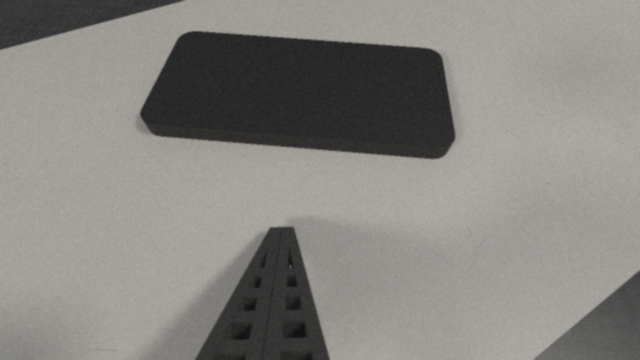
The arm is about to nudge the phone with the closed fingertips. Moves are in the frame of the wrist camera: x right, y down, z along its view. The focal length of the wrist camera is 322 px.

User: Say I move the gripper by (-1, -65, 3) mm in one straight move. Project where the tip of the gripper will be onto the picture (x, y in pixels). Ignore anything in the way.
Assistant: (280, 58)

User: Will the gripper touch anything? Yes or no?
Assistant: No
